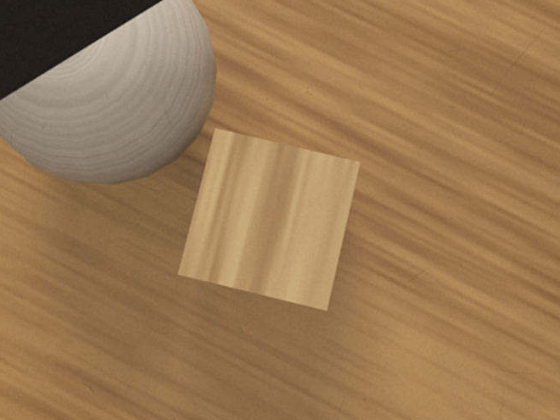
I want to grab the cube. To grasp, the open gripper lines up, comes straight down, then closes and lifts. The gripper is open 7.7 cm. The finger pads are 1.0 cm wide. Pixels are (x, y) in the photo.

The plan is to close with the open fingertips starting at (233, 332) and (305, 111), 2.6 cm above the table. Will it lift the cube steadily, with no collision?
Yes.
